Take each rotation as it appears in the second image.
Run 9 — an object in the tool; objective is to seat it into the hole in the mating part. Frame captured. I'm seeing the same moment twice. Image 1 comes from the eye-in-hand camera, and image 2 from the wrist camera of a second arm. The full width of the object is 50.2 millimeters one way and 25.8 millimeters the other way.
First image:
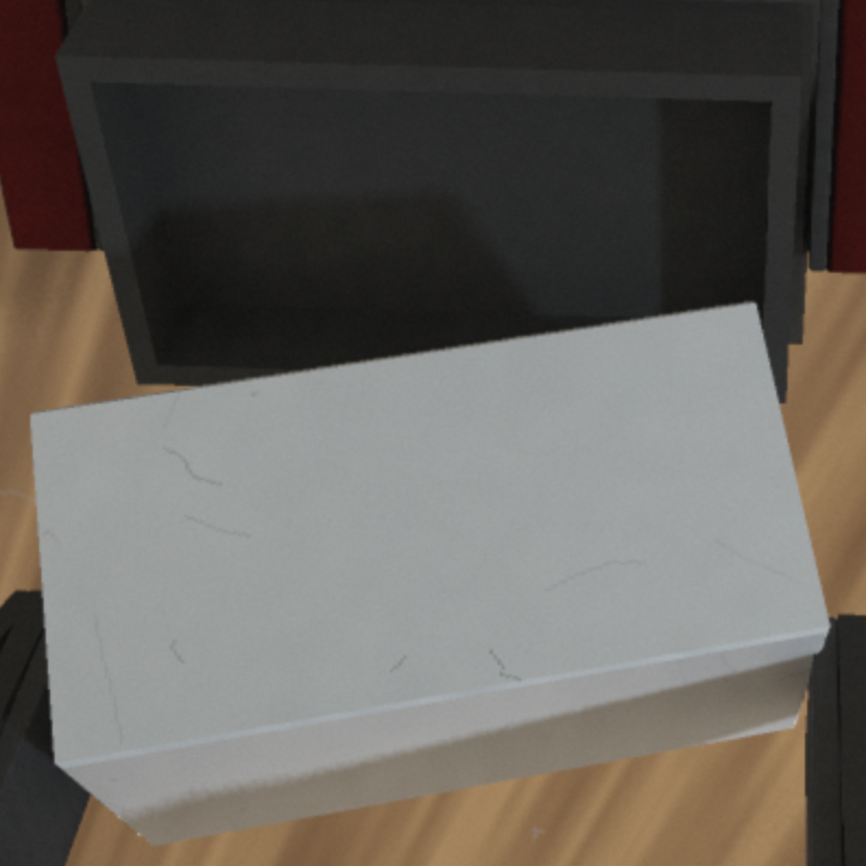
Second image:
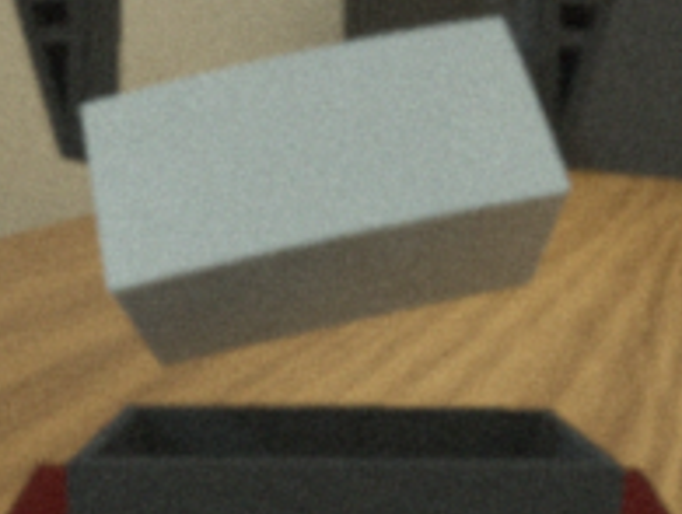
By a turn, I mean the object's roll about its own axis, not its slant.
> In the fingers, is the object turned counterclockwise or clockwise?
Counterclockwise
